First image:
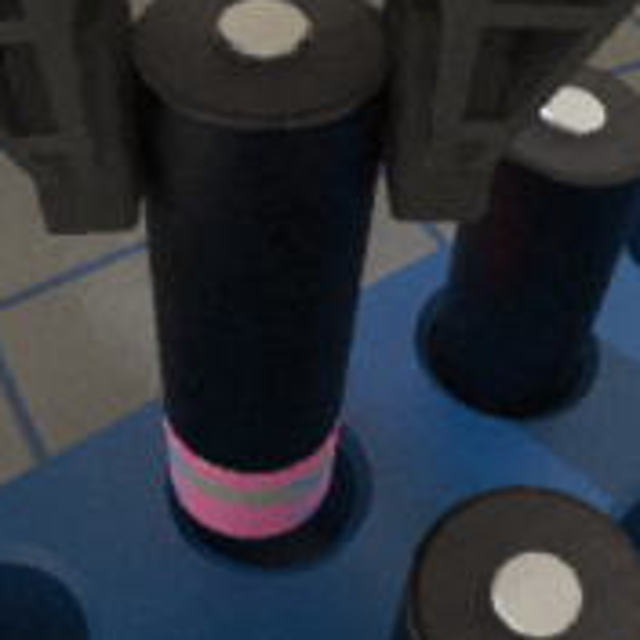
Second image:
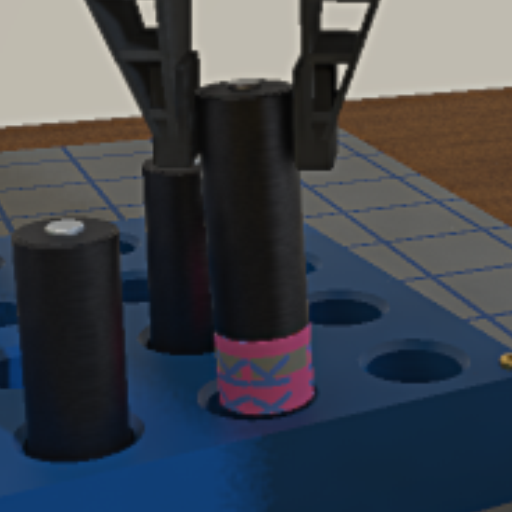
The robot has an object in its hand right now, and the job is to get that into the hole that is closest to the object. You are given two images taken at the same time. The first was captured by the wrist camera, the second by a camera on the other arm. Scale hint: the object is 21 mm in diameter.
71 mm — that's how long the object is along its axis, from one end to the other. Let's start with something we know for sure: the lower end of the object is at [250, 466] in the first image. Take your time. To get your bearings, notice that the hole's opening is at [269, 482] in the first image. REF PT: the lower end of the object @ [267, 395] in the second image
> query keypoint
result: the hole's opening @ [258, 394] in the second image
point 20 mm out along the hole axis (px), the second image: [256, 311]
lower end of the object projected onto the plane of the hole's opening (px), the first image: [250, 468]
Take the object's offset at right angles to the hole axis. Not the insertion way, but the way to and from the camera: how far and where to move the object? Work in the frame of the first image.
2 mm closer to the camera
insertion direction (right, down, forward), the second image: [-0.02, 0.96, 0.29]
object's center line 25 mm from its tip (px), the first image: [253, 358]
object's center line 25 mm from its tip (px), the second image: [259, 290]
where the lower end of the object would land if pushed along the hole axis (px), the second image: [267, 398]
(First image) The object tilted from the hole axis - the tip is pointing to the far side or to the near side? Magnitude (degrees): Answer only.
0°
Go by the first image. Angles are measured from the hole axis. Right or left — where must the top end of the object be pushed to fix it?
It must be pushed to the left.
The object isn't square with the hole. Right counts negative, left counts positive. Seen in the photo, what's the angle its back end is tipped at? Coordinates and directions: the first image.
-3°
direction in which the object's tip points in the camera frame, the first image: [-0.02, 0.47, 0.88]
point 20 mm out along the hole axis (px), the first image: [265, 400]
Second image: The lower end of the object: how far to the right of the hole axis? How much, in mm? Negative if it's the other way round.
+2
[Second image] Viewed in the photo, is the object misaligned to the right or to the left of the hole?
Right
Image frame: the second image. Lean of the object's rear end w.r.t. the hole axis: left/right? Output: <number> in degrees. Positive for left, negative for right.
+3
